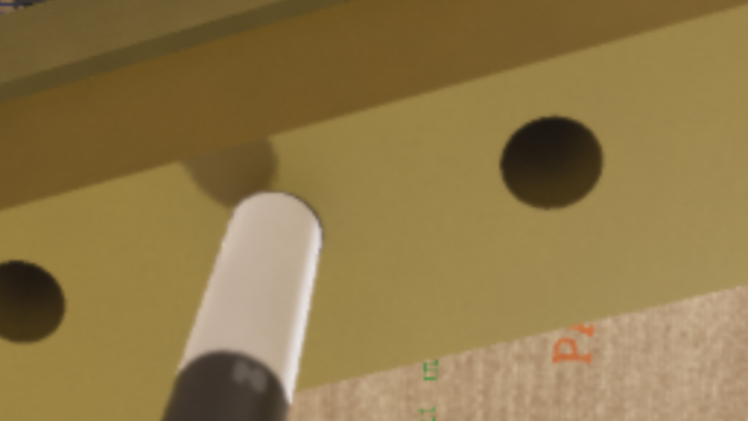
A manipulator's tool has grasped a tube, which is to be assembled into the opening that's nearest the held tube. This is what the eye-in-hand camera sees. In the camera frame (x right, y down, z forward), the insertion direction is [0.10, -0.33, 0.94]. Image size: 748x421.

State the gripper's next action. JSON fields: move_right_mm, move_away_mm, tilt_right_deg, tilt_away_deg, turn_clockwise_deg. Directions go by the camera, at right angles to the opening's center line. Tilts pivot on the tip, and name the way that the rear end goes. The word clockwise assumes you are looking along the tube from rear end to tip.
{"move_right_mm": 0.0, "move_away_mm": 1.9, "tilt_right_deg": 5, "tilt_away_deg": 0, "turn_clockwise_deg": 0}
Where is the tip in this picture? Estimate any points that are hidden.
(275, 231)
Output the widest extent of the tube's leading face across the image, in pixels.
83
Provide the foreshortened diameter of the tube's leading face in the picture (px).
74
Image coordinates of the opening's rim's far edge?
(272, 279)
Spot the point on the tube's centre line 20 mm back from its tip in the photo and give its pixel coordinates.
(252, 318)
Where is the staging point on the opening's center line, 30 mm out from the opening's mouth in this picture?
(268, 376)
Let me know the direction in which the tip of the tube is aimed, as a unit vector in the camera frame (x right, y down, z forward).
[0.18, -0.33, 0.93]
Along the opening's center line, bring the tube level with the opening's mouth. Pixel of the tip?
(275, 219)
